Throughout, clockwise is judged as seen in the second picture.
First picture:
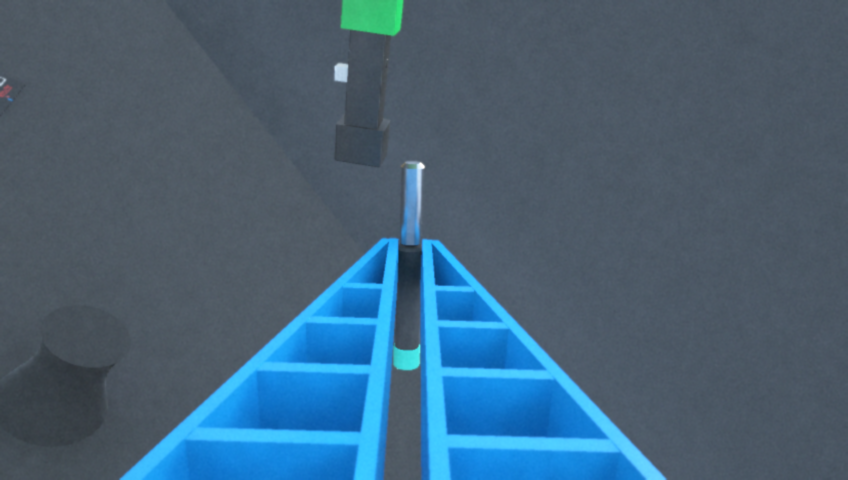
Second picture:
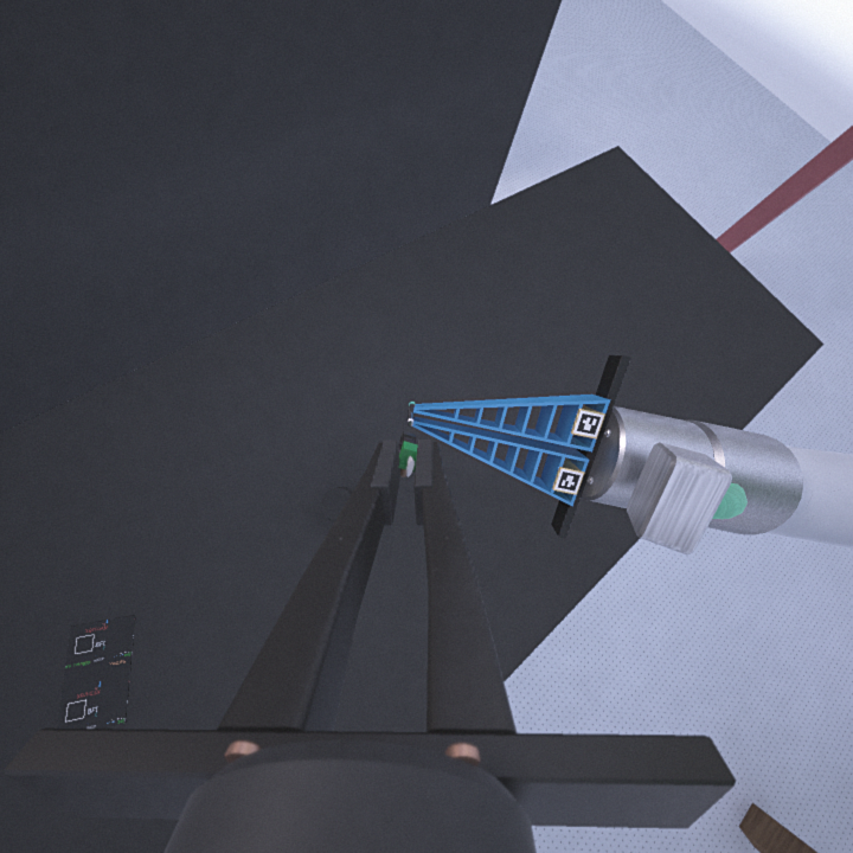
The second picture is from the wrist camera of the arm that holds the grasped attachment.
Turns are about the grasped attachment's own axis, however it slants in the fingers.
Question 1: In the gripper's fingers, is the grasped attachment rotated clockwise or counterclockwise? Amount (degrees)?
clockwise, 19 degrees

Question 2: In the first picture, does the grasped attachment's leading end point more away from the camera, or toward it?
away

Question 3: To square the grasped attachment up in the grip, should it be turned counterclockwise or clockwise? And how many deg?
counterclockwise, 19 degrees
